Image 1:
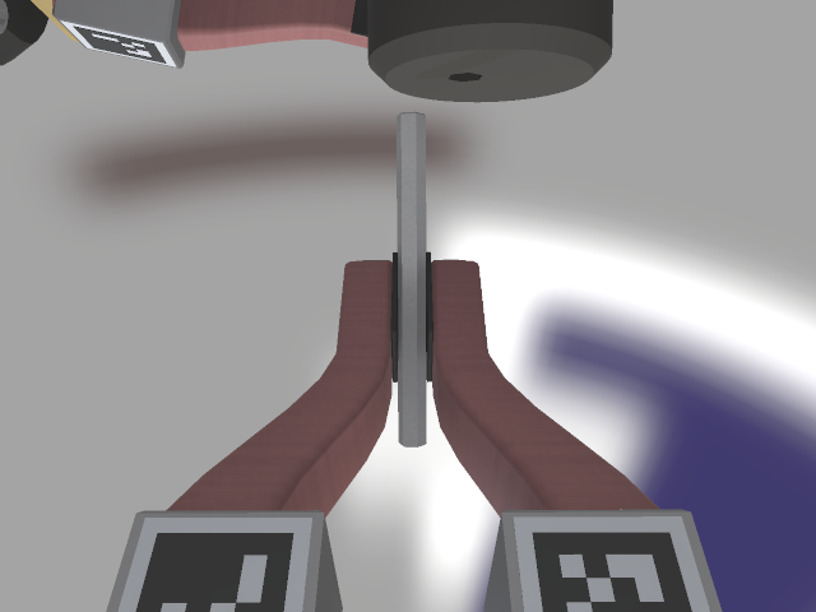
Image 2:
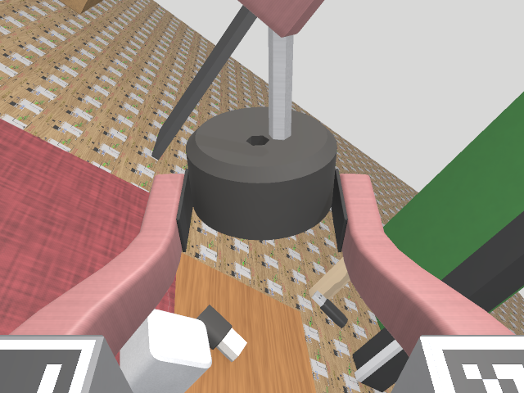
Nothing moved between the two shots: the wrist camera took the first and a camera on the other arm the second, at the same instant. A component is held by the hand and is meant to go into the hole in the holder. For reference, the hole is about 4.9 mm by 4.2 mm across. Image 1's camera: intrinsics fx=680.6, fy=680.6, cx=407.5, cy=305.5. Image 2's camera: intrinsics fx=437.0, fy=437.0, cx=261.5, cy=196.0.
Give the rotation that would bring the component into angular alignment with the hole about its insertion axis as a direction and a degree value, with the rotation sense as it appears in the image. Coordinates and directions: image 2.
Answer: anticlockwise 13 deg
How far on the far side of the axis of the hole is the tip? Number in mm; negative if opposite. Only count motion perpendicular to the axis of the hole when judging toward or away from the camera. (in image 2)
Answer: -6.5
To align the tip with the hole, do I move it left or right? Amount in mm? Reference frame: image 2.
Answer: 4.3 mm left
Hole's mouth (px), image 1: [465, 77]
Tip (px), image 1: [411, 114]
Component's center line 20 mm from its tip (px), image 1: [411, 258]
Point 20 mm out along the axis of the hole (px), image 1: [464, 227]
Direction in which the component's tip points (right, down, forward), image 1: [0.00, -1.00, -0.08]
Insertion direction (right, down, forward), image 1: [0.00, -1.00, -0.08]
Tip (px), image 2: [279, 136]
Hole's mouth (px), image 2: [257, 140]
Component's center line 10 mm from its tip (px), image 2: [280, 84]
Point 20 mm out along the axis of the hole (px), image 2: [255, 41]
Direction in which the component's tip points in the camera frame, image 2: [0.01, 0.82, 0.57]
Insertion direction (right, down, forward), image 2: [0.01, 0.82, 0.57]
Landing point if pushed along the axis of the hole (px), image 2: [279, 155]
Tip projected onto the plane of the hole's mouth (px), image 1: [410, 83]
